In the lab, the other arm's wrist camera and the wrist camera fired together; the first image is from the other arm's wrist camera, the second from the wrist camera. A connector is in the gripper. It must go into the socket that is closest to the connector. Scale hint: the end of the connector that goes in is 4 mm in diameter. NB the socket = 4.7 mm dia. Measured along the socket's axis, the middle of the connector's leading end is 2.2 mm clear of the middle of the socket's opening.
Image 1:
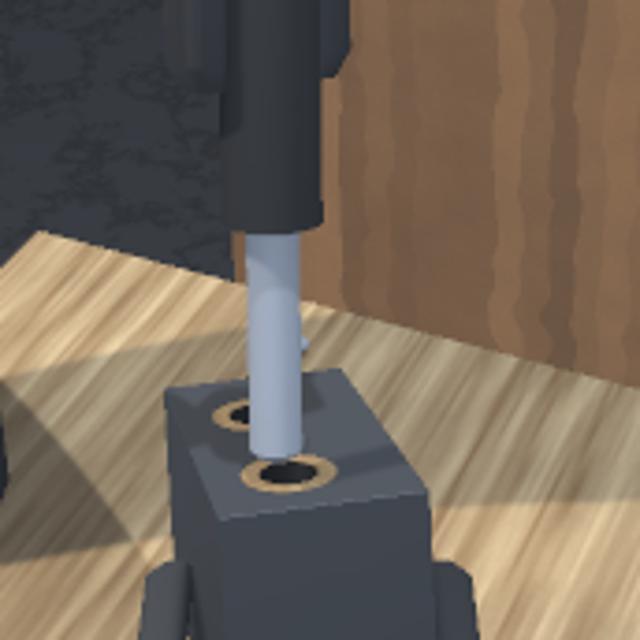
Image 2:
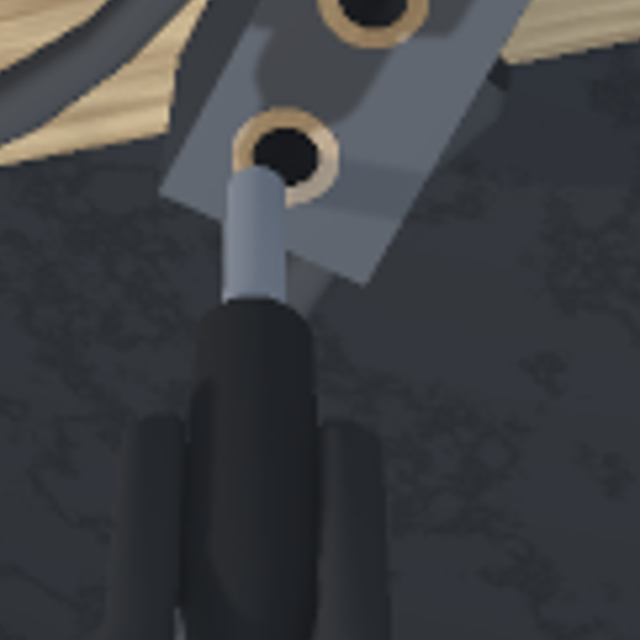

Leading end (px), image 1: (276,456)
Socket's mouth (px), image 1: (288,473)
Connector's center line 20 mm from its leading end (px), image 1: (271,196)
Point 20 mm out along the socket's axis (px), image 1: (275,219)
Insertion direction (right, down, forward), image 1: [0.05, 0.99, 0.11]
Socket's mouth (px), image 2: (285,156)
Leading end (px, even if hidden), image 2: (256,187)
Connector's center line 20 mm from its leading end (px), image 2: (253,368)
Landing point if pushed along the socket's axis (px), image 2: (258,169)
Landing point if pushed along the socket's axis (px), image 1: (277,483)
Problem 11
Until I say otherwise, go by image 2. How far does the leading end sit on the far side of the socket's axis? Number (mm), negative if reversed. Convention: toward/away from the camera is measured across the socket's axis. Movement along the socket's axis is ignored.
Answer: 1.2
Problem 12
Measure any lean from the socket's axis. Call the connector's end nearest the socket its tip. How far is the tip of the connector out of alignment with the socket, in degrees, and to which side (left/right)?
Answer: 2 degrees, left
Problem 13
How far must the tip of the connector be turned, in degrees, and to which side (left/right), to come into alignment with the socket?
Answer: 2 degrees, right
